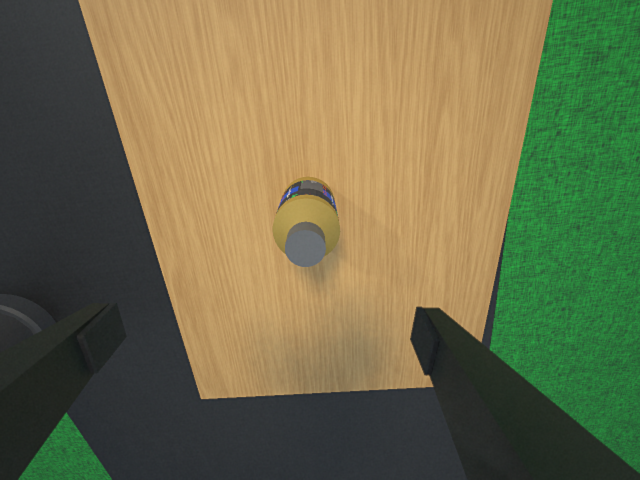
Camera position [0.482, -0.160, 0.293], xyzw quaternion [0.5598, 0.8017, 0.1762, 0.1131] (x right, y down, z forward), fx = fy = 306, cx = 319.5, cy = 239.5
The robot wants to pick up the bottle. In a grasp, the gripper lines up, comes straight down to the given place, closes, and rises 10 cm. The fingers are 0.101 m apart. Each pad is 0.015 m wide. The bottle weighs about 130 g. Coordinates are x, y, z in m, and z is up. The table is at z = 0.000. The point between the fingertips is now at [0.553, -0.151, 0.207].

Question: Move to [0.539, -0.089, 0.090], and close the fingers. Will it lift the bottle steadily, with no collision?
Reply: No

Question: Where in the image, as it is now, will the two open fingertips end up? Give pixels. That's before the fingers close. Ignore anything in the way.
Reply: [310, 221] and [450, 224]
